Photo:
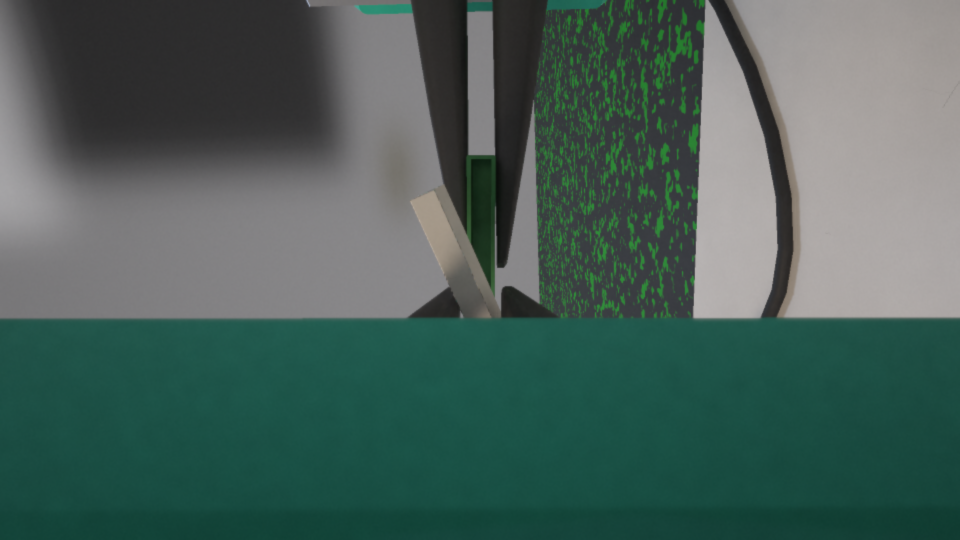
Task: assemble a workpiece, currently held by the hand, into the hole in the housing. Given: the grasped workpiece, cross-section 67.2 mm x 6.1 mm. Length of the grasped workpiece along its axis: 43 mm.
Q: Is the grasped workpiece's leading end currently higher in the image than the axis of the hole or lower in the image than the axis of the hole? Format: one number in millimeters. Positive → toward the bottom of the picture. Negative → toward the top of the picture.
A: +5.6
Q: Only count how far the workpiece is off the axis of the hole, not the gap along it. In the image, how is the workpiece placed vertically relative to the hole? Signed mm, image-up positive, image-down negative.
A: -5.6 mm
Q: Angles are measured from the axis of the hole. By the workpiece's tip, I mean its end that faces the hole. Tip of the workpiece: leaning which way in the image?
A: Left
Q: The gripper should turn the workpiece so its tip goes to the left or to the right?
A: So the tip goes to the right.
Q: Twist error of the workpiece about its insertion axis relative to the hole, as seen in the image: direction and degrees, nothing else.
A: counterclockwise 24°
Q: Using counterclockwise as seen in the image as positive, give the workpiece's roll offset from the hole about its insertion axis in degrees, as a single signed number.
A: 24
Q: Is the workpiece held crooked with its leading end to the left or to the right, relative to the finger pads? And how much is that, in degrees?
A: 0°
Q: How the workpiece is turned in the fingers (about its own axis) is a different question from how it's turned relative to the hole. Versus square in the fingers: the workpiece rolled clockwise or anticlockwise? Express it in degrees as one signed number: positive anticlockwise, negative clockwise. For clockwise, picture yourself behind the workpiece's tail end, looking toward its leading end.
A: +24
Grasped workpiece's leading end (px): [480, 290]
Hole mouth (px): [480, 265]
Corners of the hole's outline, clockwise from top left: [470, 158], [491, 159], [490, 366], [471, 365]
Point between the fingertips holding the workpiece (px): [480, 305]
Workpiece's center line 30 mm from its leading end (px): [482, 314]
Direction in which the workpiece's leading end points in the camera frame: [-0.01, -0.17, 0.98]
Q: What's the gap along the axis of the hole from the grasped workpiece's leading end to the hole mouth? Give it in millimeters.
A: Can't tell exactly from nearly end-on: about 0 to 16 mm. A look from the side would help.
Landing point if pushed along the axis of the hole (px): [481, 282]
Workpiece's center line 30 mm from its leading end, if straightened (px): [477, 315]
